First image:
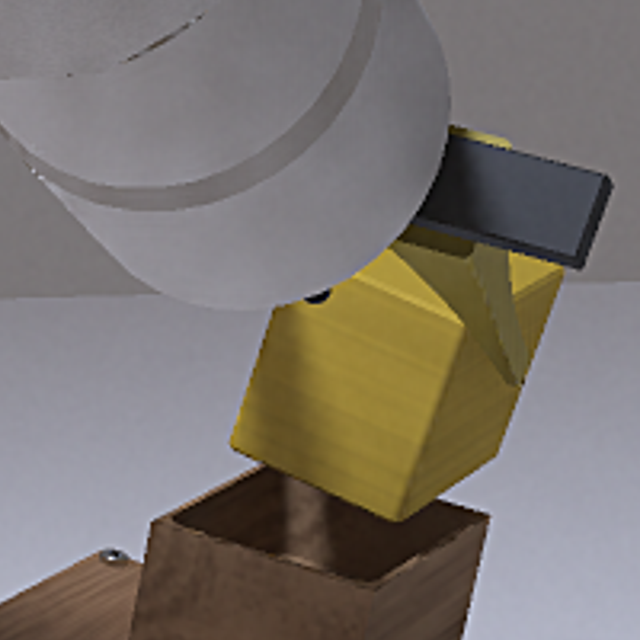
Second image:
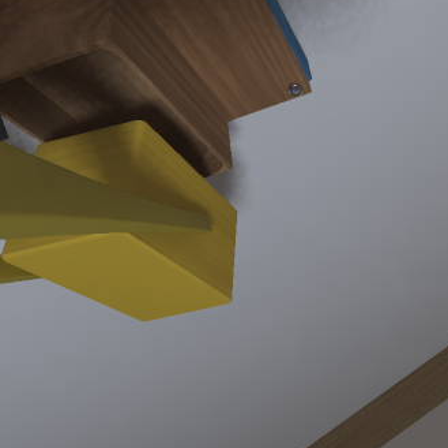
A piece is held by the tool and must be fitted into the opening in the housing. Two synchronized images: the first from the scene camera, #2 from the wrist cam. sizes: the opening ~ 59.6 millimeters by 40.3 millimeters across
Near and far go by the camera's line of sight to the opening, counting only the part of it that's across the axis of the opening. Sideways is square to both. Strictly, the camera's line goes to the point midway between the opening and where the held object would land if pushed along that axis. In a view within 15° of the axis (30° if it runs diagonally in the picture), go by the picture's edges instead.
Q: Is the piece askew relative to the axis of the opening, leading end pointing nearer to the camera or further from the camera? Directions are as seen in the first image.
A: Further
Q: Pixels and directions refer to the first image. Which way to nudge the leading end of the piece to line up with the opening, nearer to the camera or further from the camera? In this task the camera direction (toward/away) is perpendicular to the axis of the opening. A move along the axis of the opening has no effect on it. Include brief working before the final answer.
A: The first image: leading end at (364, 453), opening at (326, 516)
The second image: leading end at (151, 181), opening at (121, 136)
Let g be the gap along the axis, d the offset away from the first image's camera, and s the offset to the right in the first image
s ≈ 4.5 mm
In the first image it looks 12.9 mm out along the axis: 0.96 g + 0.29 d = 12.9
In the second image it looks 9.0 mm across the axis (right is positive): 0.84 d - 0.54 s = 9.0
Solving: g = 9.3 mm, d = 13.6 mm
Answer: Nearer
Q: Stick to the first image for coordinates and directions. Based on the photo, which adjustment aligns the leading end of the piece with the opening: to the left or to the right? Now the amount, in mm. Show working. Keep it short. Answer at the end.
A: Leading end at (364, 453), opening at (326, 516)
Gap along the axis ≈ 9.4 mm
Pushed straight in, it lands at (354, 500)
Its miss has a component of 24.2 px to the right
Scale that way ≈ 5.41 px/mm
Offset = 24.2 / 5.41 = 4.5 mm
Answer: Left, 4.5 mm
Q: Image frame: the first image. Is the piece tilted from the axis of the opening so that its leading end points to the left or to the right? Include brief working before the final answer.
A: Leading end at (364, 453)
30 mm back along its center line: (416, 306)
If it were straight, that would be at (398, 298)
The difference has a component of 19.5 px to the right
At about 5.49 px/mm, that's 19.5 / 5.49 = 3.6 mm
Its back end leans asin(3.6 / 30) = 7° that way, so its leading end points to the left
Answer: Left
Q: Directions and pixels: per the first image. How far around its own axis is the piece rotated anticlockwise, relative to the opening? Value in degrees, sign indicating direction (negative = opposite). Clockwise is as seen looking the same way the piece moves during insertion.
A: 0
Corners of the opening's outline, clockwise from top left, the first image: (162, 520), (286, 454), (481, 513), (369, 585)
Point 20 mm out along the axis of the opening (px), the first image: (348, 413)
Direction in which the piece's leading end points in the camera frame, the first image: [-0.27, 0.85, 0.45]
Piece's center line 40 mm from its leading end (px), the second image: (133, 284)
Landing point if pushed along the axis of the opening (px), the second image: (151, 161)
